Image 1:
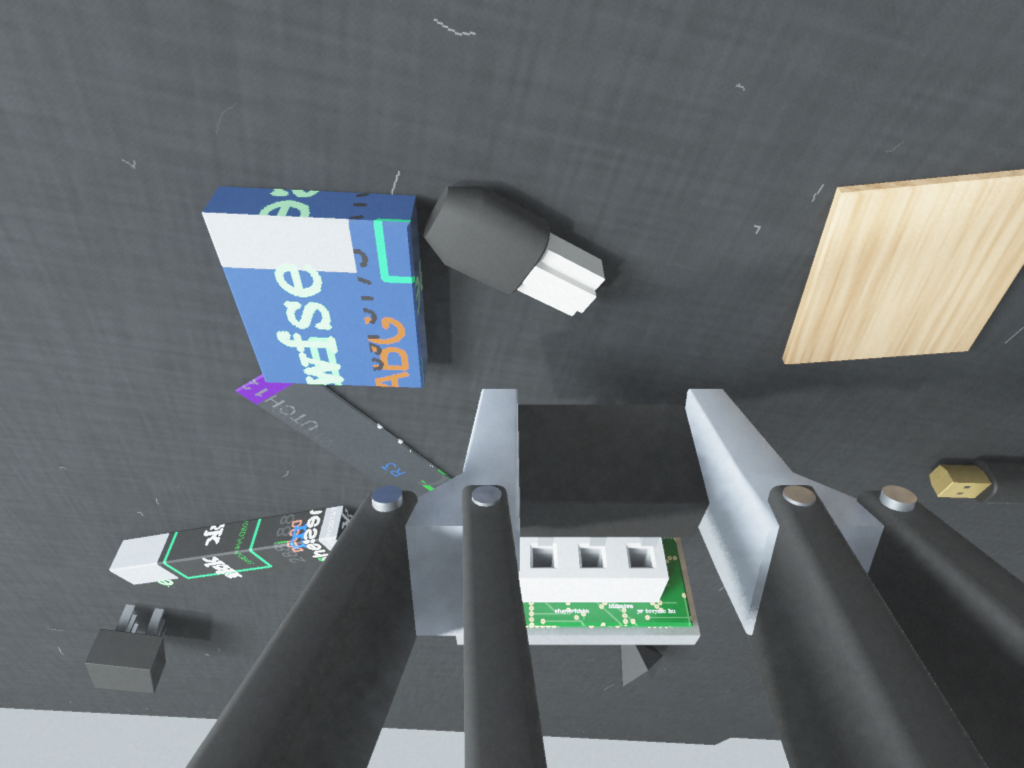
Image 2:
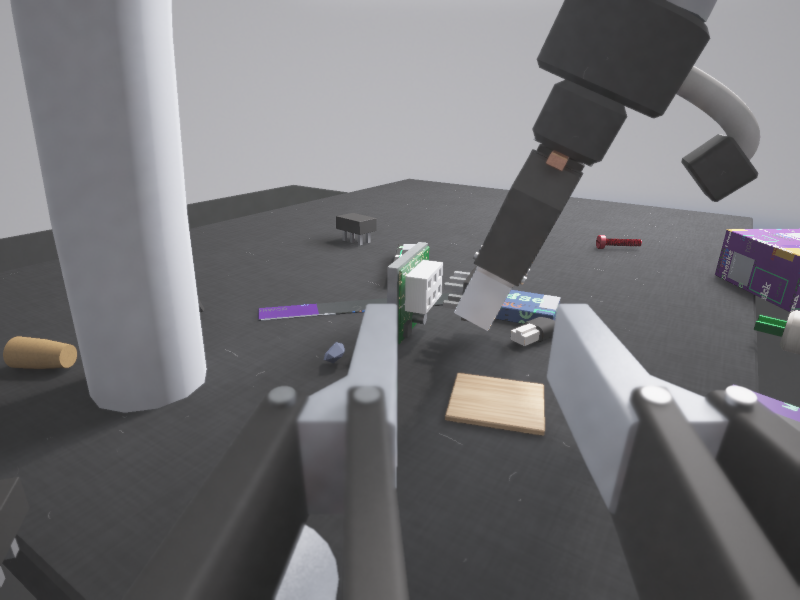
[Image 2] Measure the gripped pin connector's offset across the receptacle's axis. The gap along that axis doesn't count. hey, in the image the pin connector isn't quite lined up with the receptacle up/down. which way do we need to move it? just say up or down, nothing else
down
